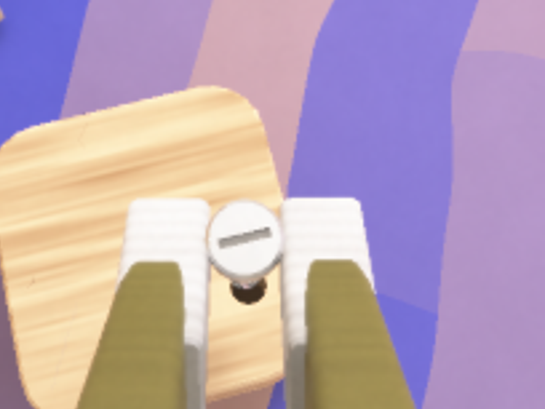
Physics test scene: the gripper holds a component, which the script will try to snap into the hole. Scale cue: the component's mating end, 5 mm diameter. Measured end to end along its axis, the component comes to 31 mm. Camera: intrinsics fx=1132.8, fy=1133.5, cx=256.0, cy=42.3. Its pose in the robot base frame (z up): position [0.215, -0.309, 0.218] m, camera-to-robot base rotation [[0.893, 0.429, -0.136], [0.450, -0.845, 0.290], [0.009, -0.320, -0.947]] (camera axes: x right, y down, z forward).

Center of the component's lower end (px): (244, 271)
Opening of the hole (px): (248, 285)
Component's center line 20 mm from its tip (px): (244, 251)
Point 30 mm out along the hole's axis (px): (248, 259)
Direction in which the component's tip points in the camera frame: [-0.01, 0.32, 0.95]
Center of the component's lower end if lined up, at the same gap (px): (248, 272)
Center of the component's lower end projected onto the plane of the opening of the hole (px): (244, 285)
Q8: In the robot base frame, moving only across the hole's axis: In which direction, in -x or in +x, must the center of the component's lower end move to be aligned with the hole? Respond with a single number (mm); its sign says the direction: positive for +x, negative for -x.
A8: 0.5
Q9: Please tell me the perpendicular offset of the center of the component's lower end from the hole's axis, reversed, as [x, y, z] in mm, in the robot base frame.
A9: [0.5, 0.2, 0.0]
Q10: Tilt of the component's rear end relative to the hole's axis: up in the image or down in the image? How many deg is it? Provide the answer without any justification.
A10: 0°
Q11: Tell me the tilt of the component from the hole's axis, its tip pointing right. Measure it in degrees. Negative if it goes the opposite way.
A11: 0
